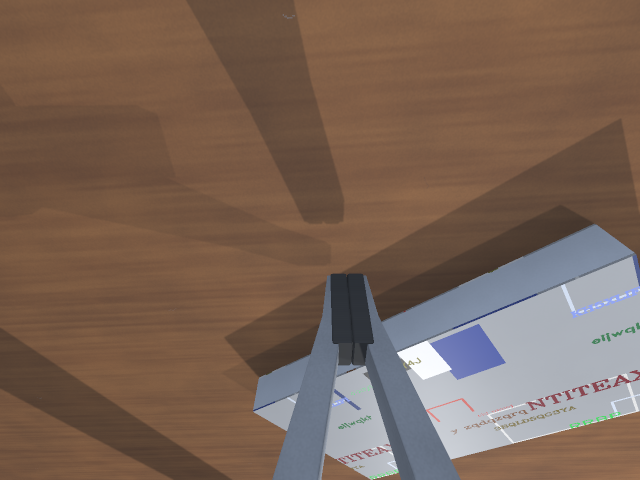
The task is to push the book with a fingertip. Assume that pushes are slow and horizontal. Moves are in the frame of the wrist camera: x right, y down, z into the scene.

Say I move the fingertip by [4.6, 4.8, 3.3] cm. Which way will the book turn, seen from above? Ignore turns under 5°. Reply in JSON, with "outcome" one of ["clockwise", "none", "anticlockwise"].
{"outcome": "none"}

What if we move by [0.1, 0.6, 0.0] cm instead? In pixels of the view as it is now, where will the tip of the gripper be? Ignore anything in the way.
[348, 298]

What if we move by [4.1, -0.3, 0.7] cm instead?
[434, 275]

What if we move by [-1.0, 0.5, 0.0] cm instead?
[323, 296]

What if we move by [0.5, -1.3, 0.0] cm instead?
[357, 255]
